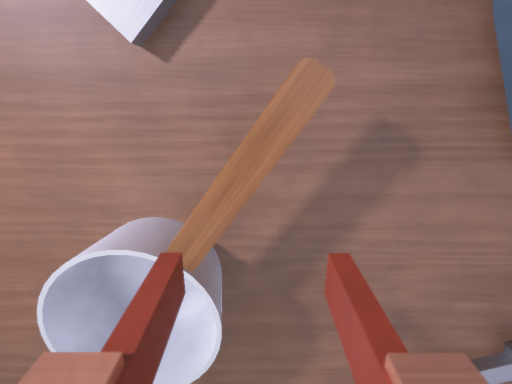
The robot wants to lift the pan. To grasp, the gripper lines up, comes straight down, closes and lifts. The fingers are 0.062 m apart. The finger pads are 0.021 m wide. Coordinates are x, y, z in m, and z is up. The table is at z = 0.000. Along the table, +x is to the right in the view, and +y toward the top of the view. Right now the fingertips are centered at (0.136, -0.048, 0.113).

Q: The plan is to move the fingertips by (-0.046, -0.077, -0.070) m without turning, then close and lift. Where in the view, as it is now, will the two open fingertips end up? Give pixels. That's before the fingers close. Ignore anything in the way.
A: (154, 304) and (235, 304)

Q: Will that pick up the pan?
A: Yes

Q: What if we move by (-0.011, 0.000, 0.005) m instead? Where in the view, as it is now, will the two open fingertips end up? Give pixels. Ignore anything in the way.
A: (155, 277) and (301, 277)

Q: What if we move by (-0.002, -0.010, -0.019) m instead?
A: (192, 266) and (312, 267)
